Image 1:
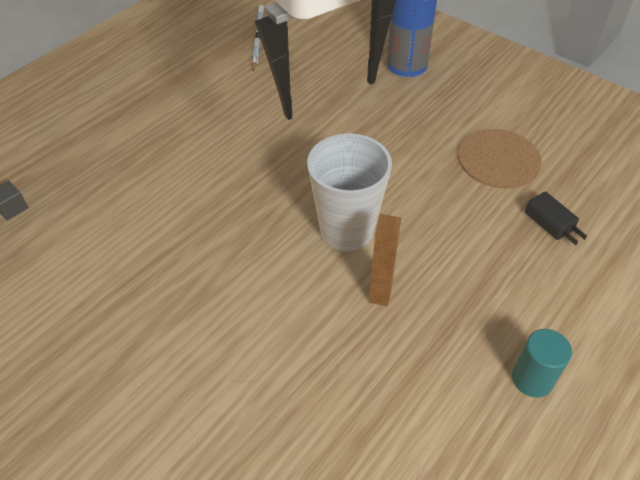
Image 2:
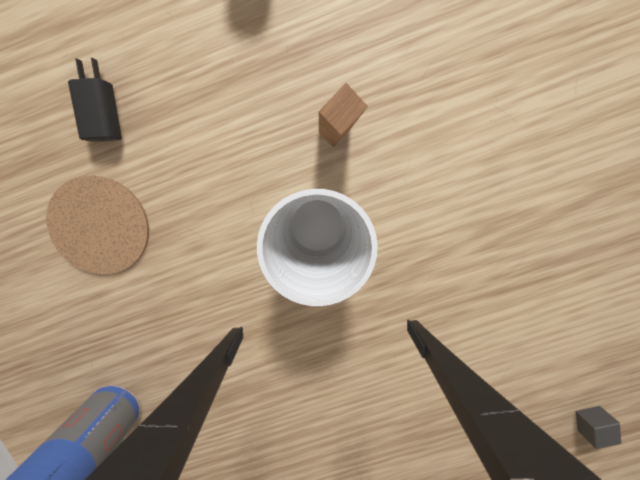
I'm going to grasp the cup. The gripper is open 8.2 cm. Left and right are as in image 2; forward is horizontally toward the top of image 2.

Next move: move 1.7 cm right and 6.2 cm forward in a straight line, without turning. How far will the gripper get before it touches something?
All the way
